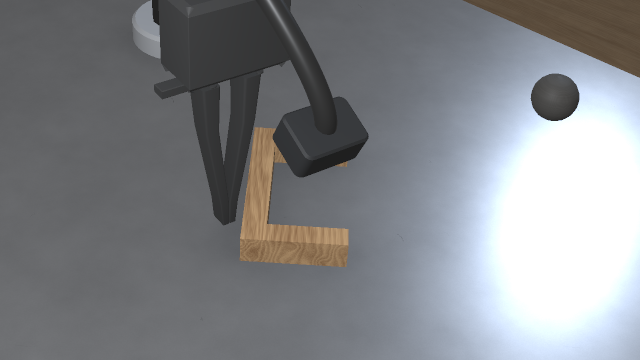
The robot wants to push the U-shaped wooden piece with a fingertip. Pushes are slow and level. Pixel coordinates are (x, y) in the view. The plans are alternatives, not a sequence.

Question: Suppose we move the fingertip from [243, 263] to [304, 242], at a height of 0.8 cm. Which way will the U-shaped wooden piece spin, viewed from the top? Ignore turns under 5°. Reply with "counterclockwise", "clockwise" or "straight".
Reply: counterclockwise

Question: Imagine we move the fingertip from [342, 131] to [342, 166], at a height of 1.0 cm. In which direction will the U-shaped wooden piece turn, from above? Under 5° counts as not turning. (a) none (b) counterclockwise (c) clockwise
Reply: c

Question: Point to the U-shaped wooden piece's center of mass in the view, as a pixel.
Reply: [282, 191]

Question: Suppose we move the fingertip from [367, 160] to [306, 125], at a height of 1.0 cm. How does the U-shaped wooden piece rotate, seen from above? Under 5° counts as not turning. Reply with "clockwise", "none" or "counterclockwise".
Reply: counterclockwise

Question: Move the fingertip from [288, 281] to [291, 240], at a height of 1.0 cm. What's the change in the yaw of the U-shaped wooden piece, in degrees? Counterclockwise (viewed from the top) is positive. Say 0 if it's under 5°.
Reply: 0

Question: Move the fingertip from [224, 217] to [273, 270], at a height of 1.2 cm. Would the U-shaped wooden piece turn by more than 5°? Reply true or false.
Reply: true
